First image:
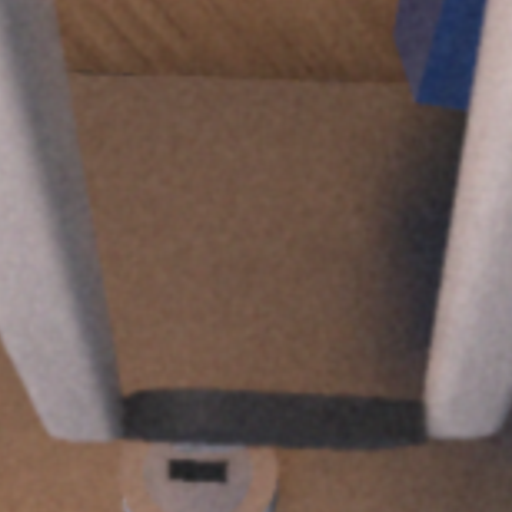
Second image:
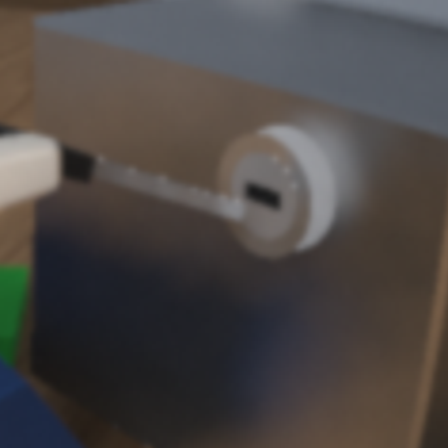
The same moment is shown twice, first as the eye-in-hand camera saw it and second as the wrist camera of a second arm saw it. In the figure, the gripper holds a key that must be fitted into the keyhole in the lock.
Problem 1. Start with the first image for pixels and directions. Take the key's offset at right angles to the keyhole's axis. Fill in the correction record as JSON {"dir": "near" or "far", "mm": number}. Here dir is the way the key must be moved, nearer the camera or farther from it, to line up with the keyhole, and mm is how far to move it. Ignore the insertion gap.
{"dir": "near", "mm": 0.9}
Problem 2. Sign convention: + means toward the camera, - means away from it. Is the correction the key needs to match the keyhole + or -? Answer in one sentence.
The correction is +.
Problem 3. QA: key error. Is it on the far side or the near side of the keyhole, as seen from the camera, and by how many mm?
Far side, 0.9 mm
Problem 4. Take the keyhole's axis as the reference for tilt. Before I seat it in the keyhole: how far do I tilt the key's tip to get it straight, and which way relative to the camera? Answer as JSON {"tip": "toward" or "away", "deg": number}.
{"tip": "toward", "deg": 24}
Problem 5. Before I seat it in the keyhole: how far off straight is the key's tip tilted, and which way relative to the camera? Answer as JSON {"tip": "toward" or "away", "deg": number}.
{"tip": "away", "deg": 24}
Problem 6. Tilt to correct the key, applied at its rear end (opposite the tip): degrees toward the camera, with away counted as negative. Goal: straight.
-24°
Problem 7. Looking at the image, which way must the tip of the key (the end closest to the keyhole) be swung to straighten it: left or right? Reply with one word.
right
